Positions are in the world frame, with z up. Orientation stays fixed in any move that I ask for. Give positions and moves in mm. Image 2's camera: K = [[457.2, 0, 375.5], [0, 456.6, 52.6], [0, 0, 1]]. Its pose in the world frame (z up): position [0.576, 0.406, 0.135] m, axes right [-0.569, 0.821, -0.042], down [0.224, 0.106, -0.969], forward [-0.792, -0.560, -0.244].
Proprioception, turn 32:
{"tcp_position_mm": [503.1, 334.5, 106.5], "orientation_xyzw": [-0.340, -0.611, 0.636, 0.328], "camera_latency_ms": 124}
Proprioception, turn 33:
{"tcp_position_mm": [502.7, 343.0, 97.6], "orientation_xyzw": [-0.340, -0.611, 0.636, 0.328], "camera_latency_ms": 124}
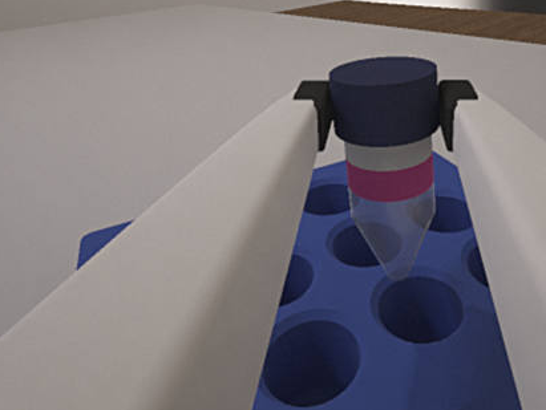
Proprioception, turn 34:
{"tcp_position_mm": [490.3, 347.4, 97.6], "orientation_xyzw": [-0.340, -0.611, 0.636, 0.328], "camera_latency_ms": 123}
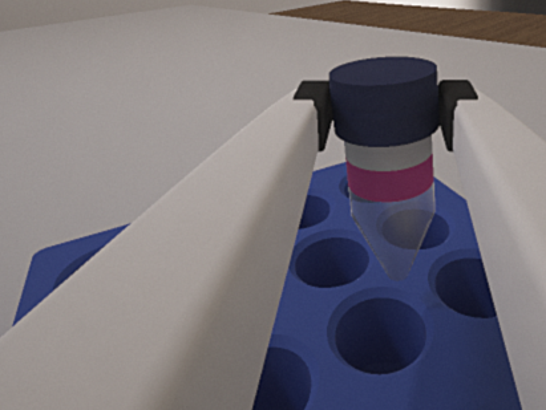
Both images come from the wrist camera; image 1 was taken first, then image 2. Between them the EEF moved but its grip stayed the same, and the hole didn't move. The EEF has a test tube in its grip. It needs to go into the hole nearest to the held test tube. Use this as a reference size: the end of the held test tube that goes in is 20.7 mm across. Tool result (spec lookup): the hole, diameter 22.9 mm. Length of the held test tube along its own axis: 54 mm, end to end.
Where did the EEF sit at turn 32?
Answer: [503.1, 334.5, 106.5]
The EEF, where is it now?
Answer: [490.3, 347.4, 97.6]
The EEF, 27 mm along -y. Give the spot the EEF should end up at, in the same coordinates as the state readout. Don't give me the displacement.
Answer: [490.3, 320.4, 97.6]
